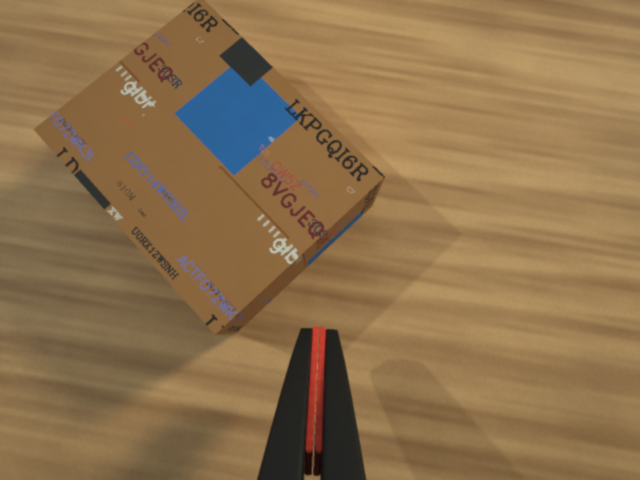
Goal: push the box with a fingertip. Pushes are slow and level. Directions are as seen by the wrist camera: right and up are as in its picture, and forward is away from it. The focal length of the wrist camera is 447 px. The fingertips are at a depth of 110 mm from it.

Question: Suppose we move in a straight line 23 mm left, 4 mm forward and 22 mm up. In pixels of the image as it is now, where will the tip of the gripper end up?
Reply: (229, 247)

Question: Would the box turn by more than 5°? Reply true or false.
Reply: true
